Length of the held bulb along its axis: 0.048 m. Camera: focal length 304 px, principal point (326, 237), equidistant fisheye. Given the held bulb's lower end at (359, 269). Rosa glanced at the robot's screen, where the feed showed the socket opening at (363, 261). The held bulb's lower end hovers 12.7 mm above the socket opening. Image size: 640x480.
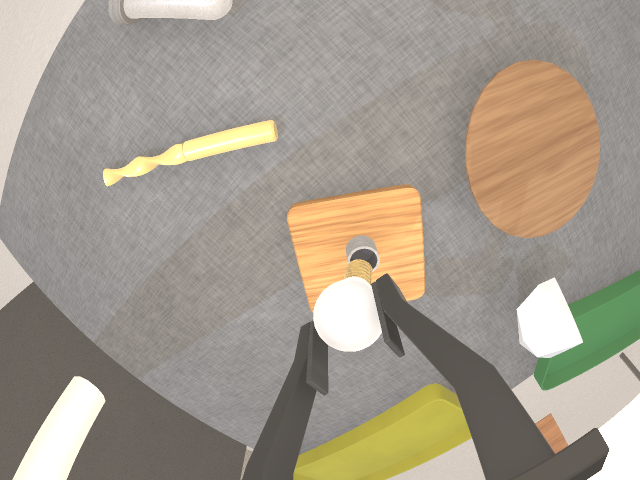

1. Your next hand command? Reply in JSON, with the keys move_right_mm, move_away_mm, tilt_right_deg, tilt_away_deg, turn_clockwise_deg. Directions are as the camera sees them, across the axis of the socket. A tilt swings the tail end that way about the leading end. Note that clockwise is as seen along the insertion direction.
{"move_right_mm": 2.9, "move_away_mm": 2.7, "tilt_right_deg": 15, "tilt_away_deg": -7, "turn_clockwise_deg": 0}

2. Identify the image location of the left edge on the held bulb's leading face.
(347, 269)

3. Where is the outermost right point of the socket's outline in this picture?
(377, 258)

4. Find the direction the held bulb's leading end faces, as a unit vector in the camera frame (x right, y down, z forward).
[0.22, -0.55, 0.81]

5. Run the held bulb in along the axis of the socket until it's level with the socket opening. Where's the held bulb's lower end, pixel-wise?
(357, 257)

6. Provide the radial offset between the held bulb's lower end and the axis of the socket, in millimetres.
4.0 mm
